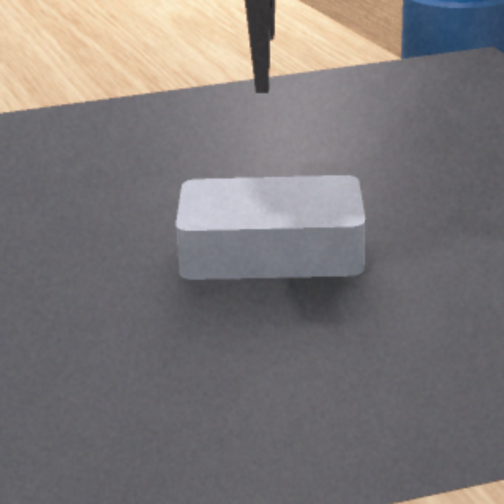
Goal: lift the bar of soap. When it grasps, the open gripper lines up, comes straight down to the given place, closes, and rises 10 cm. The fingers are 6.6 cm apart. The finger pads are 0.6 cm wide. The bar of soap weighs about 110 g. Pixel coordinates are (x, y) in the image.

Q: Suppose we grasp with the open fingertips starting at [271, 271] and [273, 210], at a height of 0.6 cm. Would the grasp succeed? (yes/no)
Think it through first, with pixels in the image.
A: Way in: clear.
The fingers overlap it by 2.0 cm from their tips.
Width at the pads: 5.7 cm
Once gripped, the pads press on it head-on.
Weight: about 110 g
Center of mass: [270, 225], 0.1 cm horizontally from the middle of where it's gripped
The pads can hold that.
Answer: yes
